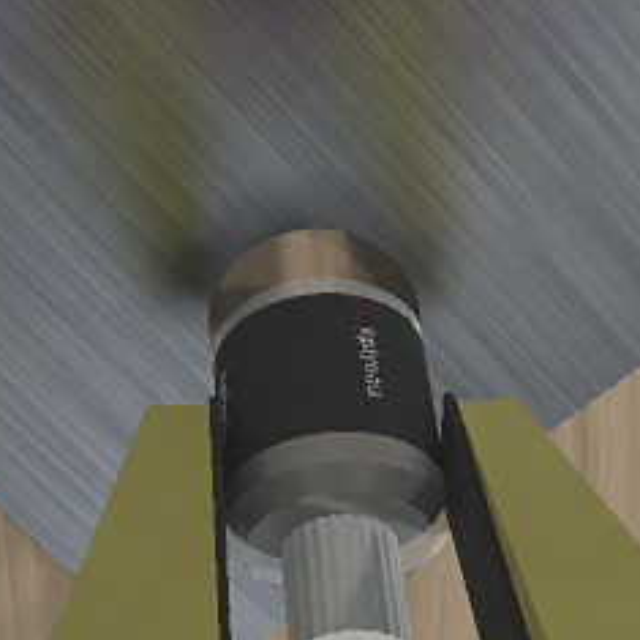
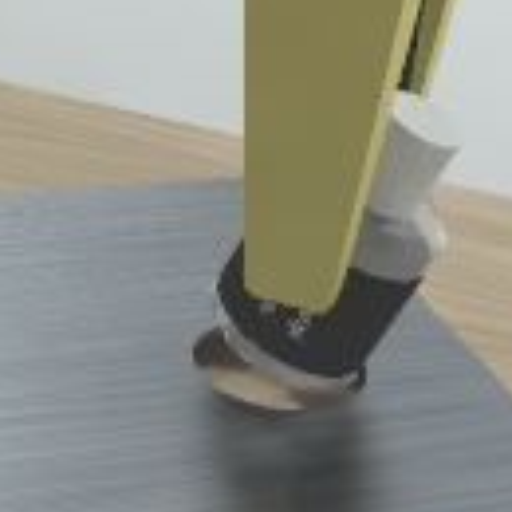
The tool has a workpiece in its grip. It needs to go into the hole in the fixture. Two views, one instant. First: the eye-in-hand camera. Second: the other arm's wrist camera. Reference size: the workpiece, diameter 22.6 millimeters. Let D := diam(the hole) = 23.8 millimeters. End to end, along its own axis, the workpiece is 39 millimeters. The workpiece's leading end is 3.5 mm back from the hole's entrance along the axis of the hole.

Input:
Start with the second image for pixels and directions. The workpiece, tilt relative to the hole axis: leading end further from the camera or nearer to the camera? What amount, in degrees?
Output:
4° further
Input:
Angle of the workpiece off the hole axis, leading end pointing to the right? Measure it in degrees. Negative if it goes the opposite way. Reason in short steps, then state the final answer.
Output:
Leading end at [277, 339]
30 mm back along its center line: [390, 170]
If it were straight, that would be at [310, 137]
The difference has a component of 83.9 px to the right
At about 7.8 px/mm, that's 83.9 / 7.8 = 10.8 mm
Its tail end leans asin(10.8 / 30) = 21° that way, so its leading end points to the left
Answer: -21
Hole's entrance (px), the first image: [314, 325]
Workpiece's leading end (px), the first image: [316, 334]
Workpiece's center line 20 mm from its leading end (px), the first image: [332, 489]
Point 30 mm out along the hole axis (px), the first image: [340, 479]
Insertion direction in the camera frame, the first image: [-0.03, -0.37, 0.93]
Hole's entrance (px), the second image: [280, 363]
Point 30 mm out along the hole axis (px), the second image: [313, 163]
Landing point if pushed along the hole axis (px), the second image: [274, 362]
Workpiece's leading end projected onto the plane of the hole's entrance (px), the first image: [313, 318]
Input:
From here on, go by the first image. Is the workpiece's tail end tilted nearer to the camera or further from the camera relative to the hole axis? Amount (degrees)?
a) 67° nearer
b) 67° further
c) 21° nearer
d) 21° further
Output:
d
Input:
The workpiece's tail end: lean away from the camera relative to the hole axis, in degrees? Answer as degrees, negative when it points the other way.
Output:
21
